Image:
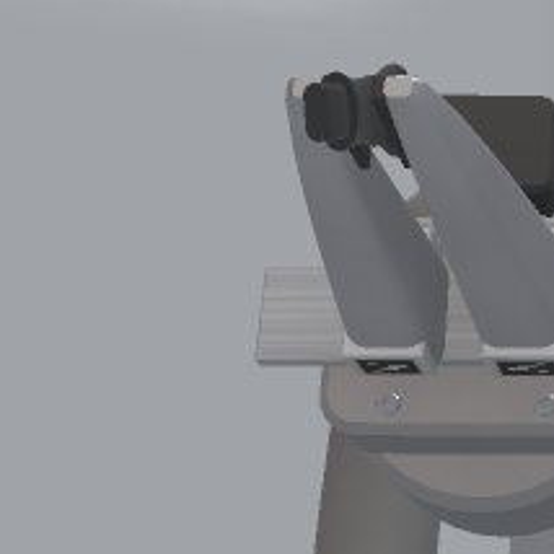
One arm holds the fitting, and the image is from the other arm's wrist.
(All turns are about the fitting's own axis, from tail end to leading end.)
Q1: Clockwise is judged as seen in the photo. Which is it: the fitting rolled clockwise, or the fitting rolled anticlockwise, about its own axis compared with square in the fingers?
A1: Anticlockwise
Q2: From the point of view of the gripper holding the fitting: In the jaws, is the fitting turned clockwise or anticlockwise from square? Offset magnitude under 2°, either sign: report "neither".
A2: Clockwise
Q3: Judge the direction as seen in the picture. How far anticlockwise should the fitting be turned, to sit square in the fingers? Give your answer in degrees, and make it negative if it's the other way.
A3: -4
